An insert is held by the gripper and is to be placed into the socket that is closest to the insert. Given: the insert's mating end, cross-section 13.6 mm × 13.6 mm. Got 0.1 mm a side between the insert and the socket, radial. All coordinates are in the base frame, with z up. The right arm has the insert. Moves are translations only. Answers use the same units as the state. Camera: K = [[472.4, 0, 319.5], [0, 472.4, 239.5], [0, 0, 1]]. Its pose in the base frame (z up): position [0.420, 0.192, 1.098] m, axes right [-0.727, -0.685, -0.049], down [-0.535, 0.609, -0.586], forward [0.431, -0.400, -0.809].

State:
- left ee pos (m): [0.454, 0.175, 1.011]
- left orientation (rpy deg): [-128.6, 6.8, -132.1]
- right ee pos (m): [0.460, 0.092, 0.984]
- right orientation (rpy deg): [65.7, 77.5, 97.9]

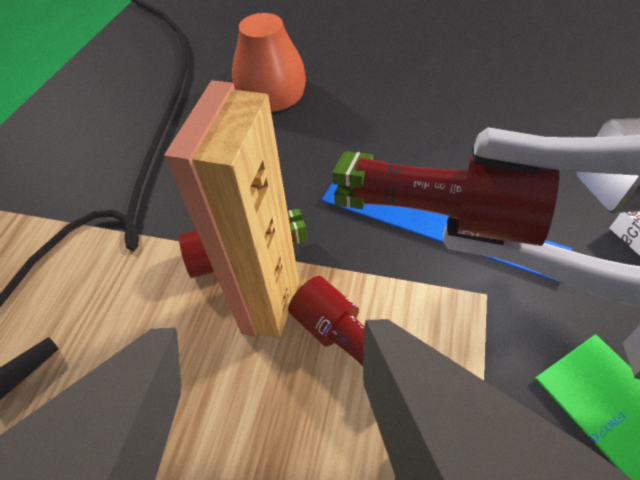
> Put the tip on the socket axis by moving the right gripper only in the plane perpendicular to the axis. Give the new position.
[0.456, 0.099, 0.981]
